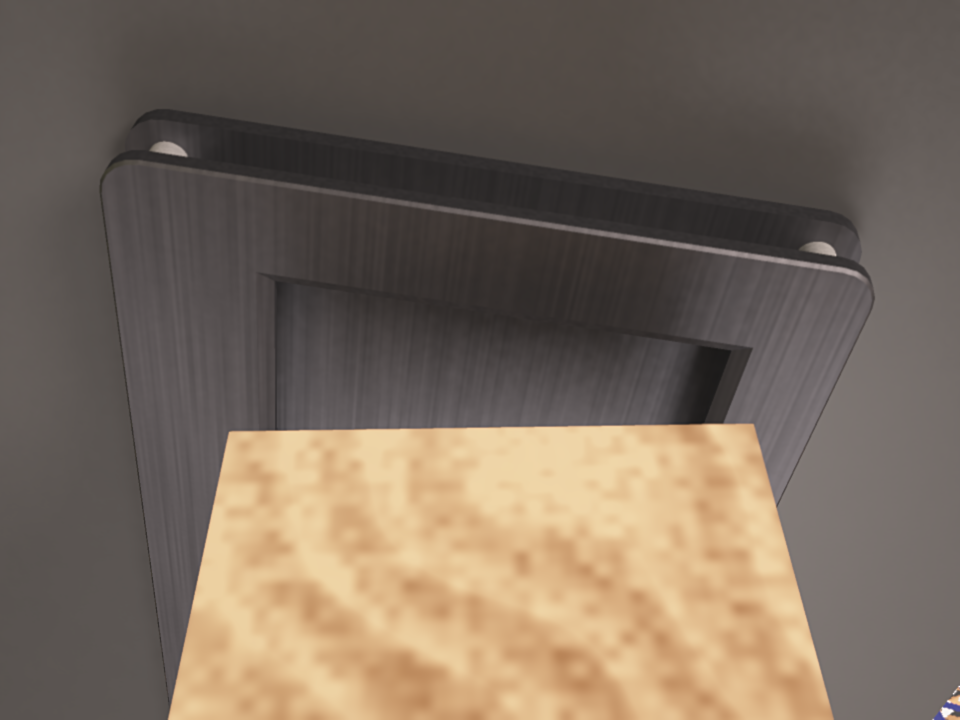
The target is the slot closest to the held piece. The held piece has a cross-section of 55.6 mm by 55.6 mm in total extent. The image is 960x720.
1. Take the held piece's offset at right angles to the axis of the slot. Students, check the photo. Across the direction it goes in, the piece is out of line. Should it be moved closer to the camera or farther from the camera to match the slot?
Farther
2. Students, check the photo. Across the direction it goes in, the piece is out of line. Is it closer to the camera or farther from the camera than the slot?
Closer
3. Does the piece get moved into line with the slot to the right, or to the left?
left
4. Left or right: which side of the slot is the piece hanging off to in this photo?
right
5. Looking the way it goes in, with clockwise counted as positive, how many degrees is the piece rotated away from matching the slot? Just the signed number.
-8
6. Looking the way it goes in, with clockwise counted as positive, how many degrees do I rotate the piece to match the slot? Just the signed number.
+8
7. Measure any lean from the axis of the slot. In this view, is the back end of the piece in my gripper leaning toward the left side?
No
